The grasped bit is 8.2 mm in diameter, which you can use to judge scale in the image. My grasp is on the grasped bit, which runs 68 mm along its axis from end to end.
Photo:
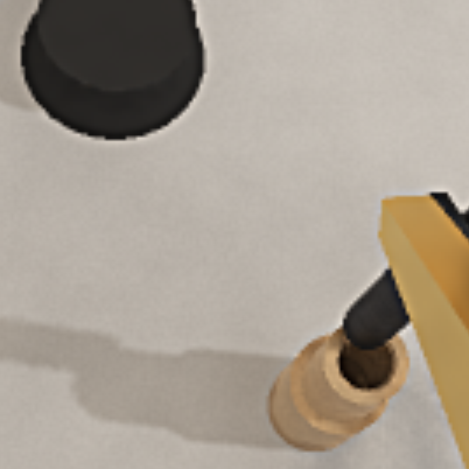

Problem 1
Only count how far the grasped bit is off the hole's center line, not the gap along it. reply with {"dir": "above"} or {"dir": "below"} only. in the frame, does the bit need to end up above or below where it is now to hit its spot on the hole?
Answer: {"dir": "below"}

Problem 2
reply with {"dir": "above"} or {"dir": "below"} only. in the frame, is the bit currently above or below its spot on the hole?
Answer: {"dir": "above"}

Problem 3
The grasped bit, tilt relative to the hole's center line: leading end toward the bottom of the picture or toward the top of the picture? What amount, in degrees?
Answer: down, 0.5 deg
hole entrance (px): (366, 361)
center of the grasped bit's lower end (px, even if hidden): (366, 326)
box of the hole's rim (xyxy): [339, 334, 393, 388]
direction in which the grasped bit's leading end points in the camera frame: [-0.03, 0.50, 0.87]
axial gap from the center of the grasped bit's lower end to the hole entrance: 1.4 mm
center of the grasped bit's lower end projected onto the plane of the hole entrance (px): (364, 328)
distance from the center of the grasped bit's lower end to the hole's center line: 5.4 mm
